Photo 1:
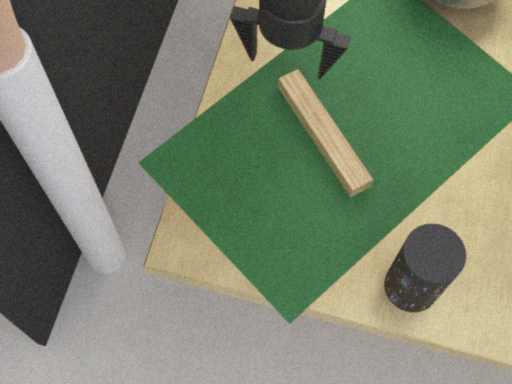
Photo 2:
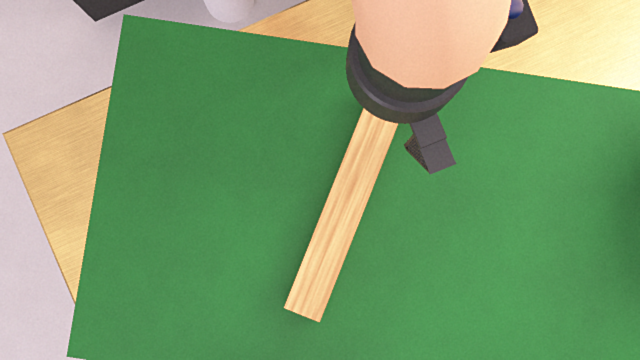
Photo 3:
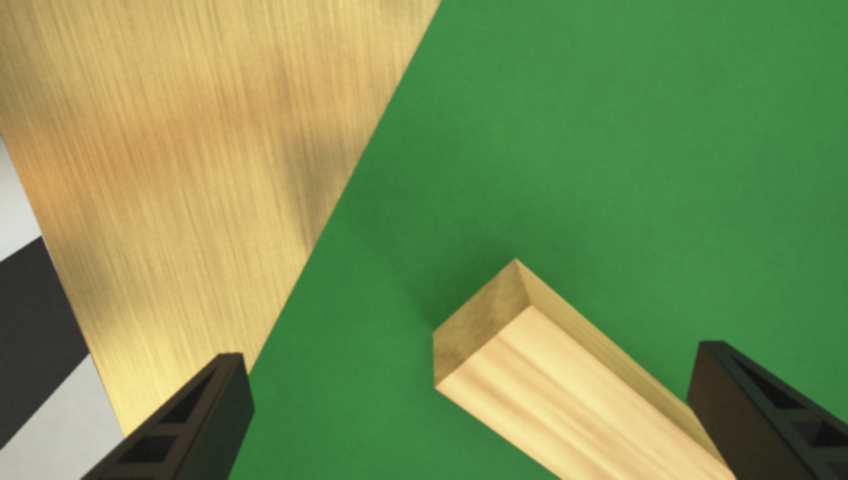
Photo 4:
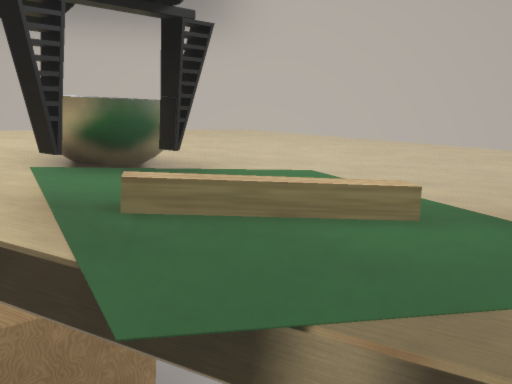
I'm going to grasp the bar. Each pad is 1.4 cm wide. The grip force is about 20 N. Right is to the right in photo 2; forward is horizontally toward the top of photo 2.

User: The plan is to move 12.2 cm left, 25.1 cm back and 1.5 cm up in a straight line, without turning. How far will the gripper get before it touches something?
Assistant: About 25.6 cm
